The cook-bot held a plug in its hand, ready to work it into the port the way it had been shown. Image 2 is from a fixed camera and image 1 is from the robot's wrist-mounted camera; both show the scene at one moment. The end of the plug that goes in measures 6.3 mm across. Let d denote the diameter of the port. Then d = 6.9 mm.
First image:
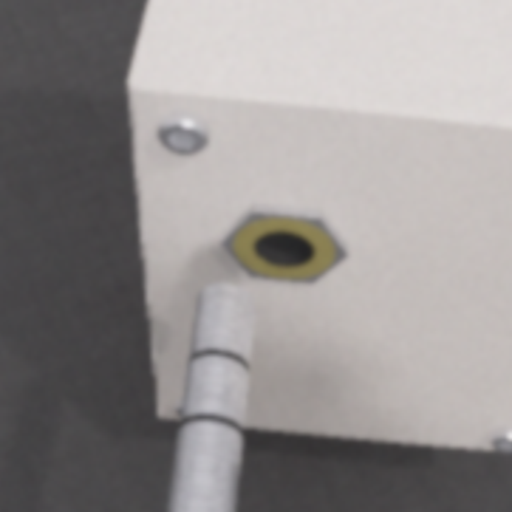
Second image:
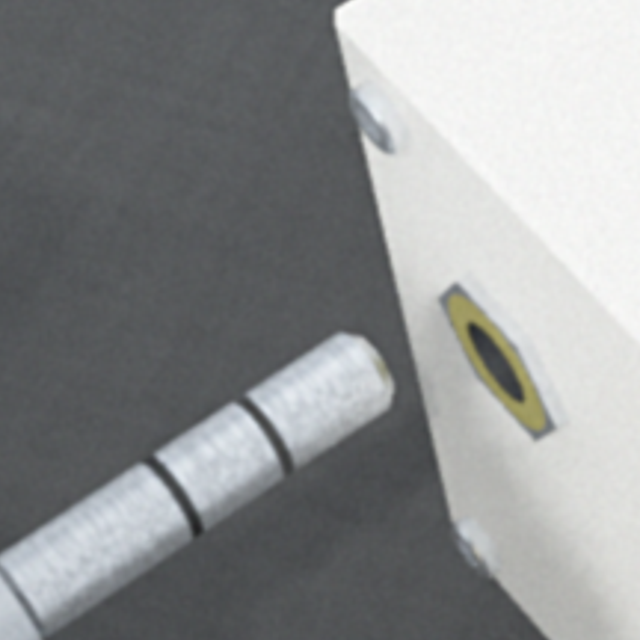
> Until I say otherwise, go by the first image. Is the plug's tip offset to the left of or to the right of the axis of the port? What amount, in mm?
6 mm left

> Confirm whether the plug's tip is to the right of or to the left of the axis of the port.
Left

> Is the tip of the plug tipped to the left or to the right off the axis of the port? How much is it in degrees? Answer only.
1.2° left

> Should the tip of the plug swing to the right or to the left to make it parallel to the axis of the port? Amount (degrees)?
1.2° right
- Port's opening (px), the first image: [284, 249]
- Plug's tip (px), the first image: [226, 294]
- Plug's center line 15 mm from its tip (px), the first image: [212, 415]
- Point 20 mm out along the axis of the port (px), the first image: [266, 408]
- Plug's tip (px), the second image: [374, 363]
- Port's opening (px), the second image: [496, 362]
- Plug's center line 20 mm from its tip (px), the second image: [133, 522]
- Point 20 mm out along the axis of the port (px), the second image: [257, 522]
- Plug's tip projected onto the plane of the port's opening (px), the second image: [450, 313]
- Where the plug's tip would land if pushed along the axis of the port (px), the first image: [234, 245]

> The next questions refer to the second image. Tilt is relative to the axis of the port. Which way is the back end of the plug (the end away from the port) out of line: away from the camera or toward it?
Toward it

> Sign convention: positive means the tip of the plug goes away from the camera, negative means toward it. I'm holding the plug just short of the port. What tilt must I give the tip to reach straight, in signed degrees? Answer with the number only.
-2.1
